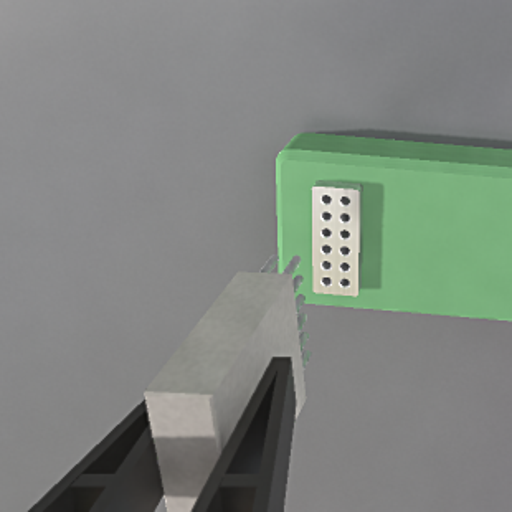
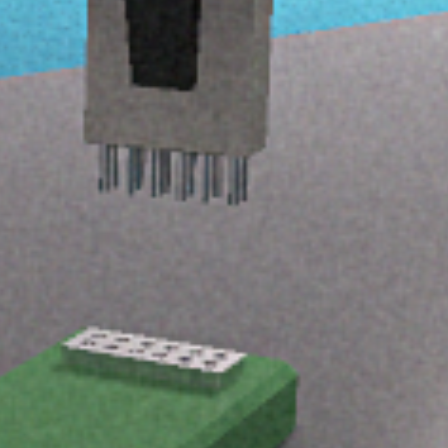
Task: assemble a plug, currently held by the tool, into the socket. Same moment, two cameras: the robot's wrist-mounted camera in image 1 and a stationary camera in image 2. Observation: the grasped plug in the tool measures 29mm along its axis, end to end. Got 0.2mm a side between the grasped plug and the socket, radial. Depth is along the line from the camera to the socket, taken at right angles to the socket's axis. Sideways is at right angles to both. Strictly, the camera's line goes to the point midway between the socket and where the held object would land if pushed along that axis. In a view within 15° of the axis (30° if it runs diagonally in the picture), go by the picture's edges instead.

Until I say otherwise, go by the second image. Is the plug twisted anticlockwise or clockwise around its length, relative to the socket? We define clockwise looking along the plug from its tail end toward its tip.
Anticlockwise

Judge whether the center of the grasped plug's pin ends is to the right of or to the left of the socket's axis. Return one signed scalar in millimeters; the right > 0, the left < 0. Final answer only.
+1.8

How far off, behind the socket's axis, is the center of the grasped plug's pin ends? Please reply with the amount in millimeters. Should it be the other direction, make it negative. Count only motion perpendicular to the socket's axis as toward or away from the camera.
-0.2

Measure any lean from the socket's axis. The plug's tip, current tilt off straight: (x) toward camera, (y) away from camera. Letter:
x

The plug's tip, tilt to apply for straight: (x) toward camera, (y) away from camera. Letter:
y
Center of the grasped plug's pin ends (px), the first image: [291, 306]
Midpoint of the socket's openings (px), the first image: [335, 242]
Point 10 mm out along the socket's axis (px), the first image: [318, 274]
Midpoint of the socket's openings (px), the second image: [153, 349]
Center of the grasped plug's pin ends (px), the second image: [172, 195]
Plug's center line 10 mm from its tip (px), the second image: [175, 119]
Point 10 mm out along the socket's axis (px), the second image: [156, 276]
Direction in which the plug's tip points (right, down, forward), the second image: [-0.02, 0.97, 0.24]
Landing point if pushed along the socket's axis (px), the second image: [167, 350]
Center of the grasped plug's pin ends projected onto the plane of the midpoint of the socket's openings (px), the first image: [332, 234]

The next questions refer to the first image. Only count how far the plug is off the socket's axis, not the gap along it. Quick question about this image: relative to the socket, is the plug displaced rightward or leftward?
It's displaced leftward.

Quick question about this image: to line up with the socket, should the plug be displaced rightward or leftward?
It should be displaced rightward.
